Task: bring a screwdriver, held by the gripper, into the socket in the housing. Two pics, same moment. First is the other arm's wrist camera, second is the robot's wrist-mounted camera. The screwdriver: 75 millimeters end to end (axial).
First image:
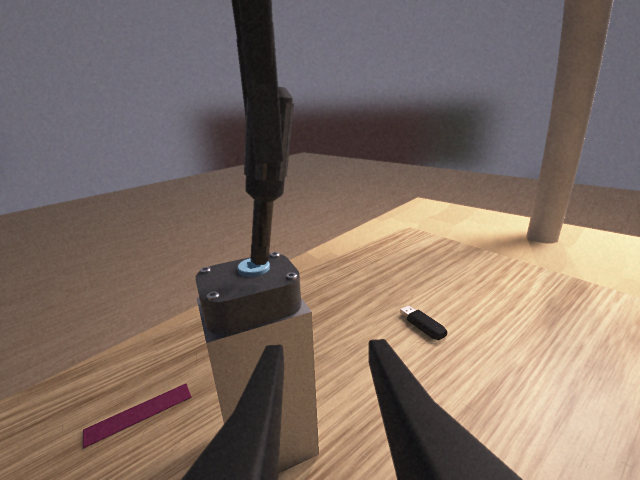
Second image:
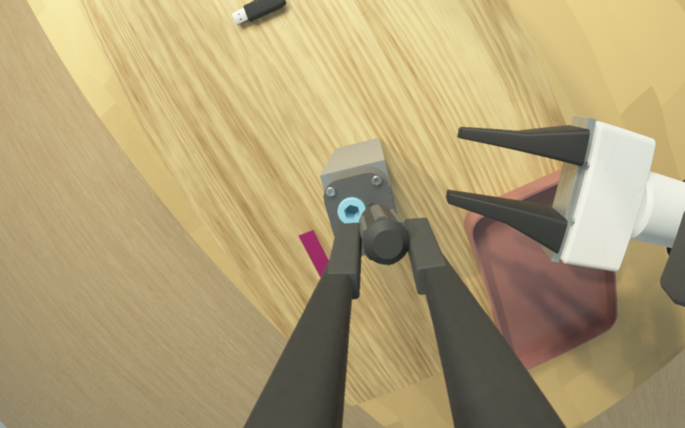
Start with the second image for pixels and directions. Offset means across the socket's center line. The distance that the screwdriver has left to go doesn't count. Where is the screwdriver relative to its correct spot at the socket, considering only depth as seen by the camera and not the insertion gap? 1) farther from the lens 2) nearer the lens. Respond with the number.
2

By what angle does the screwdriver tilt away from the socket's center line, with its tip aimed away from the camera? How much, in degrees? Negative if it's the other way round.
+10

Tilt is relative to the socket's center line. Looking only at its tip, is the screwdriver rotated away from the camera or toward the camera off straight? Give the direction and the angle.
Away from the camera, 10°

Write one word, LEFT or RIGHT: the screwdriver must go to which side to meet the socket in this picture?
LEFT

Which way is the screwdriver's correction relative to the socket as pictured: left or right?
Left

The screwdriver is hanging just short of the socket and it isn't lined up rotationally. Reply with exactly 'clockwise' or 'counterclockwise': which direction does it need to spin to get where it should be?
counterclockwise

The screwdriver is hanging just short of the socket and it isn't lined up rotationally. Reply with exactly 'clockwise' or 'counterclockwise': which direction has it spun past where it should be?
clockwise
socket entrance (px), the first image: (253, 264)
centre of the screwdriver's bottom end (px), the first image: (259, 261)
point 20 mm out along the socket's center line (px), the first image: (248, 227)
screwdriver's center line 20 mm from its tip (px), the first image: (262, 222)
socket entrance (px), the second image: (352, 212)
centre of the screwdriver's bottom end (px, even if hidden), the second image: (372, 210)
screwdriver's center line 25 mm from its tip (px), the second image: (376, 218)
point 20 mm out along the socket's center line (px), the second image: (350, 225)
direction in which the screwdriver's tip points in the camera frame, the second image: [0.00, -0.16, 0.99]
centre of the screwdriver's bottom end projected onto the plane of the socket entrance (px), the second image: (372, 206)
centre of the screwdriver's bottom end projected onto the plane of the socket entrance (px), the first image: (261, 274)

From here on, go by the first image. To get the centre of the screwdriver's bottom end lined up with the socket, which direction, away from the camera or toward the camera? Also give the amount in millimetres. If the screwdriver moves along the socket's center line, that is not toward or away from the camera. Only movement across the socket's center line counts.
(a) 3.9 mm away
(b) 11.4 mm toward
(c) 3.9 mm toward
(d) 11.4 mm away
d
